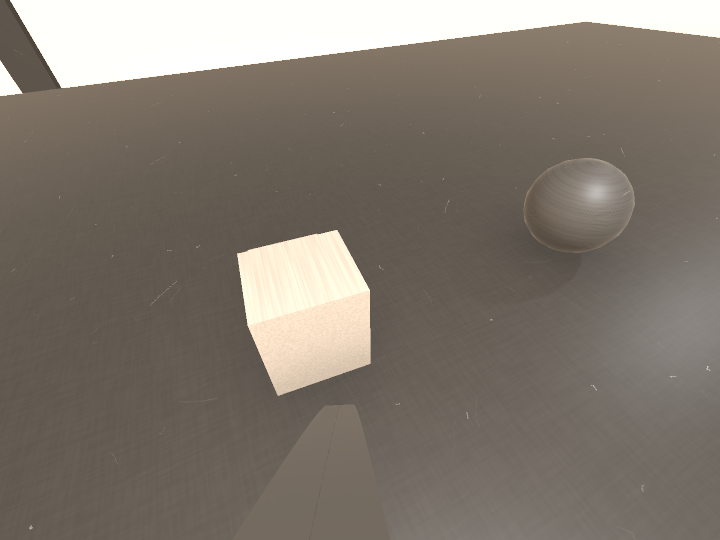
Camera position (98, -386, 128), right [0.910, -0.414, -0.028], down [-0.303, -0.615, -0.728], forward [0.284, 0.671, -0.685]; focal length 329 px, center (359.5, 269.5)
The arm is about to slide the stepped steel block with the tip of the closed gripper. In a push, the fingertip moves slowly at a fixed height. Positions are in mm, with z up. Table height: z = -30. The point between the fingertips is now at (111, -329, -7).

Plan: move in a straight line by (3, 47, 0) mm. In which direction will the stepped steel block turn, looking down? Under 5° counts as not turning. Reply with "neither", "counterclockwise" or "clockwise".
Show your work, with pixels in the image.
The push goes from (340, 415) to (312, 328).
In the image, it goes mostly up.
The center of mass is at (303, 301).
The push's line passes through the center of mass.
Pushing up, through the center of mass, slides it with almost no turn.
Answer: neither

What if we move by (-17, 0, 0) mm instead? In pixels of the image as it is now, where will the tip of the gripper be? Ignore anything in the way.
(300, 433)

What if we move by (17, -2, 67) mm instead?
(381, 293)

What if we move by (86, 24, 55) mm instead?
(499, 219)
